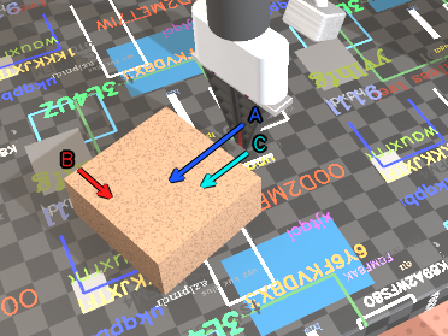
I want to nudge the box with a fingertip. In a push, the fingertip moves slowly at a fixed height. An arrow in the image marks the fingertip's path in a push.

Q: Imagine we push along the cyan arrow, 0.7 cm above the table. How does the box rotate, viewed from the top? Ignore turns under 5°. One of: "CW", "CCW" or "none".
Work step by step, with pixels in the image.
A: The push goes from (246, 153) to (203, 185).
In the image, it goes mostly left.
The center of mass is at (165, 196). Projected to the push's height, it's at (167, 207).
The push's line passes through the center of mass.
Pushing left, through the center of mass, slides it with almost no turn.
Answer: none
